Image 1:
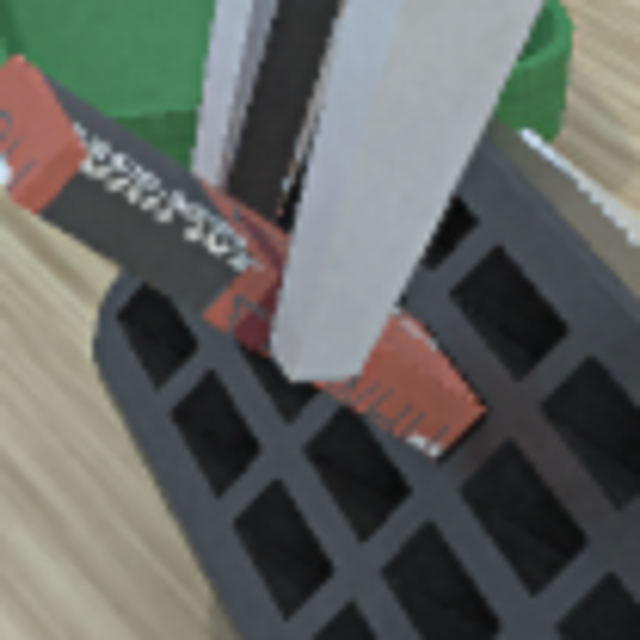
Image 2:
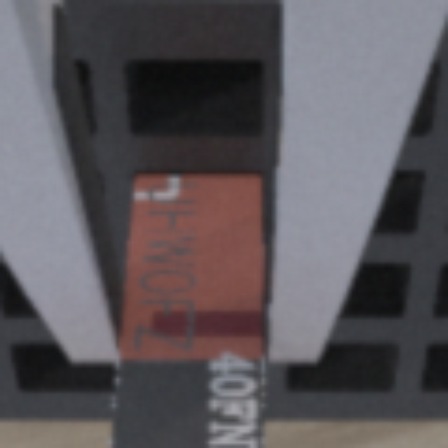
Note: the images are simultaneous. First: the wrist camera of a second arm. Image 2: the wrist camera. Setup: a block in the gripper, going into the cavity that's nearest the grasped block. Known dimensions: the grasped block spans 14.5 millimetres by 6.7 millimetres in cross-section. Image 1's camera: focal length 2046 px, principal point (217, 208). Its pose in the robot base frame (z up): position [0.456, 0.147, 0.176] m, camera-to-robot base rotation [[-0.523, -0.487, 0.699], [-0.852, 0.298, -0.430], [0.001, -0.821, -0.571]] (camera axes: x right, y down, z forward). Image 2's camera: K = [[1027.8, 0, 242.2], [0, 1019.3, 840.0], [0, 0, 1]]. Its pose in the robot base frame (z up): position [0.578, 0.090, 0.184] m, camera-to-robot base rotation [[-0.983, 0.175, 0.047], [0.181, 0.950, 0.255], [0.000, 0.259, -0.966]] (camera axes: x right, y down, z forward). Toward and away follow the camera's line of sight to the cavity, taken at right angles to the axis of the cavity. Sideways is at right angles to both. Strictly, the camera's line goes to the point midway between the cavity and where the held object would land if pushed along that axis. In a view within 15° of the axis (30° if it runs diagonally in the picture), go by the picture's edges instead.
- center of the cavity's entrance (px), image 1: (430, 391)
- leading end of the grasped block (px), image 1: (426, 388)
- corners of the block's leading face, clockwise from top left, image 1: (417, 321), (483, 409), (435, 459), (371, 369)
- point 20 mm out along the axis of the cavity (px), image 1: (301, 308)
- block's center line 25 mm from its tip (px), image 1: (260, 282)
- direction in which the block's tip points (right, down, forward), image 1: [0.66, 0.43, 0.61]
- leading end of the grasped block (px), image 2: (199, 206)
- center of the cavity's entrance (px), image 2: (199, 202)
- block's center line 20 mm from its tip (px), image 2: (195, 308)
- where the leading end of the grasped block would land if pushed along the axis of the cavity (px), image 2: (199, 202)
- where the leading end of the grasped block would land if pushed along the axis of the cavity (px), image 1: (430, 391)
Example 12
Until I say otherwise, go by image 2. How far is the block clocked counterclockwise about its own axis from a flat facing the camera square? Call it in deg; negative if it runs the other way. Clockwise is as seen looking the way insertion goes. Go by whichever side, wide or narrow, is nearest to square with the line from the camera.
4
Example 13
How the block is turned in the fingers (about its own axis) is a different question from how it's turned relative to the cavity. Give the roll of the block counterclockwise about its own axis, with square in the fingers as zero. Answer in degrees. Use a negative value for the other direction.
0
